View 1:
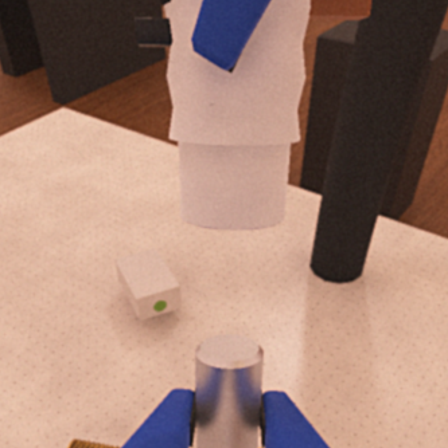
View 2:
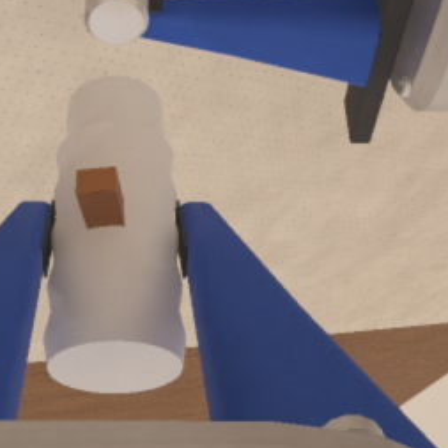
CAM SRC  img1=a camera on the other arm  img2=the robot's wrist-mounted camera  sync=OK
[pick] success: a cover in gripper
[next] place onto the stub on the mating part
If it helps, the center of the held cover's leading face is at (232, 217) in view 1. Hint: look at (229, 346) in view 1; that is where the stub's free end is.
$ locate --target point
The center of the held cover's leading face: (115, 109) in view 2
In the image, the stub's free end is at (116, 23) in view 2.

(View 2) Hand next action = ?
It's lined up and straight, so guide it straight on.
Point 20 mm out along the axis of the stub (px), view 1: (231, 258)
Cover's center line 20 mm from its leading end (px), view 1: (235, 99)
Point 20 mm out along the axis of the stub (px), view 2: (115, 82)
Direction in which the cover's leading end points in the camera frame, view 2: [-0.01, -0.79, 0.61]
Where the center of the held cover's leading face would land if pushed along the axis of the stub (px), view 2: (116, 23)
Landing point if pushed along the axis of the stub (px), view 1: (229, 346)
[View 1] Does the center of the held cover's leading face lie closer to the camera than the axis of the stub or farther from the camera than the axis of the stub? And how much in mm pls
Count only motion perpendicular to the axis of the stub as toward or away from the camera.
0.0 mm
